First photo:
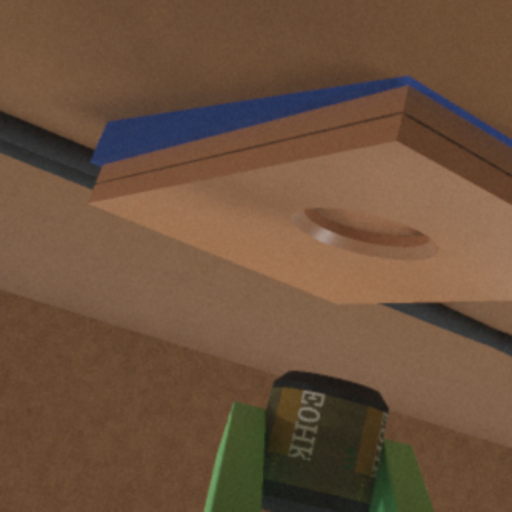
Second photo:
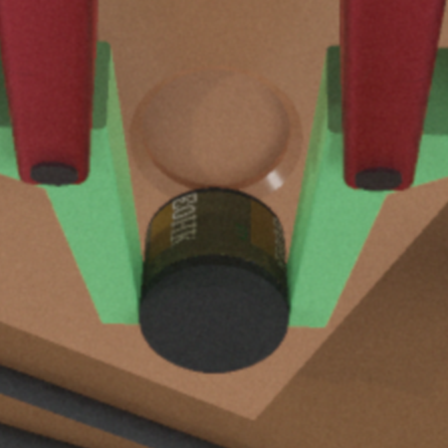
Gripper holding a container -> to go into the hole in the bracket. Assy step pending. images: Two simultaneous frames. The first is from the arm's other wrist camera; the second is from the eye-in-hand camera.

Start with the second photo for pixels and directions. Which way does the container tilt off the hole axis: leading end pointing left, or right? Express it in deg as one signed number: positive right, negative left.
0.0
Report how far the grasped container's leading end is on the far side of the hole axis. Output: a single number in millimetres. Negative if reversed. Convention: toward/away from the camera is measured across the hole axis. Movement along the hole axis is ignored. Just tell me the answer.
-1.7
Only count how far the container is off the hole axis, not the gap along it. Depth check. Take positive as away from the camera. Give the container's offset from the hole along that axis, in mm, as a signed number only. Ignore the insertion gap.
-1.7
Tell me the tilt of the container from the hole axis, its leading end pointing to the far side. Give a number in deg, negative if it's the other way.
-0.3
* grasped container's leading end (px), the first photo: (333, 383)
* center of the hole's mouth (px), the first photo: (364, 235)
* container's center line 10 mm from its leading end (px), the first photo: (319, 446)
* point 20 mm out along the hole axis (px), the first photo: (340, 345)
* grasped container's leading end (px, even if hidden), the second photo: (215, 233)
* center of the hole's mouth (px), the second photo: (216, 140)
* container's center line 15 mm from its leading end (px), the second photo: (214, 303)
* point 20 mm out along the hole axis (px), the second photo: (214, 215)
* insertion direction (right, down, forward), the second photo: [0.01, -0.66, 0.75]
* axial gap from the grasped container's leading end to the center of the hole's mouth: 26.5 mm
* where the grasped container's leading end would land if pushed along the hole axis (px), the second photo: (217, 131)
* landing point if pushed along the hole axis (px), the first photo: (367, 233)
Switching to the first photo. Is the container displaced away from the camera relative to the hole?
No
